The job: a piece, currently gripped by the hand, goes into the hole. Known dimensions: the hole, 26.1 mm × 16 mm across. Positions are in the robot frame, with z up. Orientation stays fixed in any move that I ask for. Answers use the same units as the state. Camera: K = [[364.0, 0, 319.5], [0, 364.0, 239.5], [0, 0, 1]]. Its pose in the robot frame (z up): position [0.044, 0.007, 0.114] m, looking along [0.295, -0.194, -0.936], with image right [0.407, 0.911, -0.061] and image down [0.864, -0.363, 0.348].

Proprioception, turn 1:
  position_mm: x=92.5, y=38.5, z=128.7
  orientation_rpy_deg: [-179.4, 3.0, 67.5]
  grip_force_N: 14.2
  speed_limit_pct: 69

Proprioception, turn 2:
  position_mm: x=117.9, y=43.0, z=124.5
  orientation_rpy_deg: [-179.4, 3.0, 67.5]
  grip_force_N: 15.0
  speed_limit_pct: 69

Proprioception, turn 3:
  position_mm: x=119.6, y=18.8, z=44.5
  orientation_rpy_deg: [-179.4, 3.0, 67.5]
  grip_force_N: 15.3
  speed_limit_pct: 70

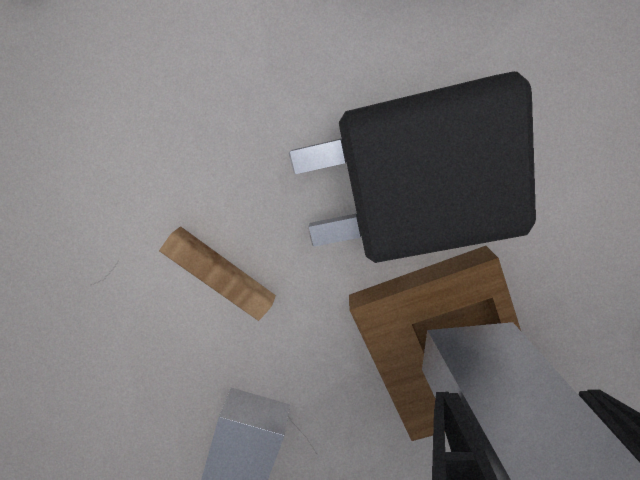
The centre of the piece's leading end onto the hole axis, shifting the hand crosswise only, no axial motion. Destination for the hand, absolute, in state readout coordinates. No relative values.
x=123.1, y=19.1, z=44.5
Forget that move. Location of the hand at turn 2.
x=117.9, y=43.0, z=124.5
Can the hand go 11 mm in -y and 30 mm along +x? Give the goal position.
x=149.6, y=7.8, z=44.5
